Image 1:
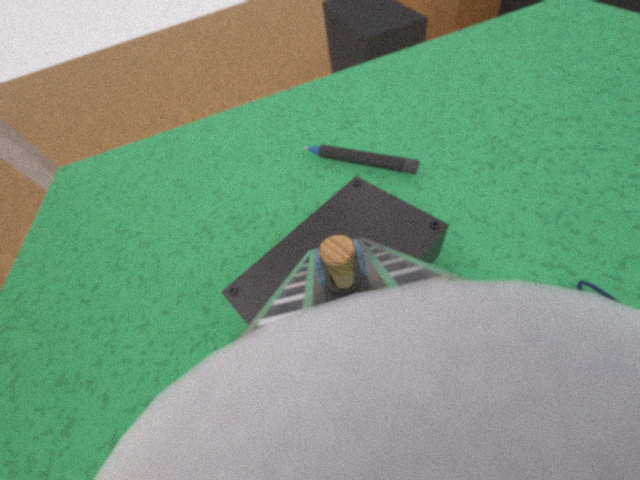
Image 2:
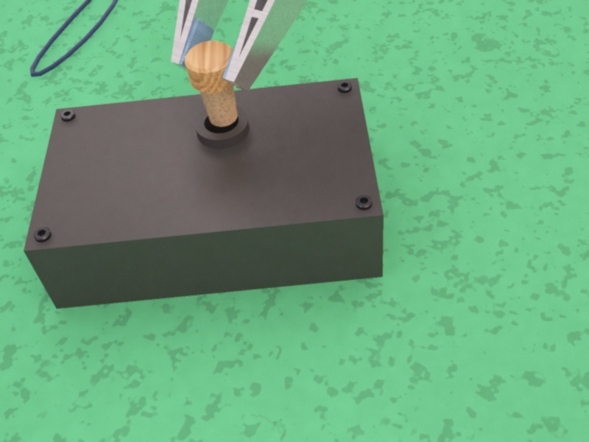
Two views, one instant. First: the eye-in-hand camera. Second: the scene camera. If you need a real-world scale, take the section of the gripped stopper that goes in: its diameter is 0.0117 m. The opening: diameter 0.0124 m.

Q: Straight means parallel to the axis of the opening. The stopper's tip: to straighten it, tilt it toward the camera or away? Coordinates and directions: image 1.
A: Away, by 2.2°.
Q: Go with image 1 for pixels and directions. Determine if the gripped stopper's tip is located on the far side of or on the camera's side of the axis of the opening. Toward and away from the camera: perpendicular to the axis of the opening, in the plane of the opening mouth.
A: Camera's side
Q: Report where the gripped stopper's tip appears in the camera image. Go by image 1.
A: (343, 279)
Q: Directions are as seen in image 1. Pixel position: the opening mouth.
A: (342, 276)
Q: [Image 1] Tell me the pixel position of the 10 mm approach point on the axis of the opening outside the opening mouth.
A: (339, 266)
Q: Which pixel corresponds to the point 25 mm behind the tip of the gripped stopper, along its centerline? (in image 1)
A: (337, 252)
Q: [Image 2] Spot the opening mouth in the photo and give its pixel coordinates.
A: (221, 121)
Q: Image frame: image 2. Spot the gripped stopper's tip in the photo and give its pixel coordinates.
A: (223, 116)
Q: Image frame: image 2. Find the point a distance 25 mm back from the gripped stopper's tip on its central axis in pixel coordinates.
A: (210, 60)
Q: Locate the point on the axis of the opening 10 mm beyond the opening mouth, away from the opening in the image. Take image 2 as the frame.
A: (216, 99)
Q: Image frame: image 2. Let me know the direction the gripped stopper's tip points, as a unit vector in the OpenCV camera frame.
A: [0.10, 0.63, 0.77]
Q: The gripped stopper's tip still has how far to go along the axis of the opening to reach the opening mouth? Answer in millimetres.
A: 0 mm
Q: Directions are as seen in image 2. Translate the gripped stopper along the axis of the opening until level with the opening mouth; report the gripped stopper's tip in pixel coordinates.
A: (223, 117)
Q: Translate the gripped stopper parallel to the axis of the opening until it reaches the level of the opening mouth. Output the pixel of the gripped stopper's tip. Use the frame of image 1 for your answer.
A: (344, 279)
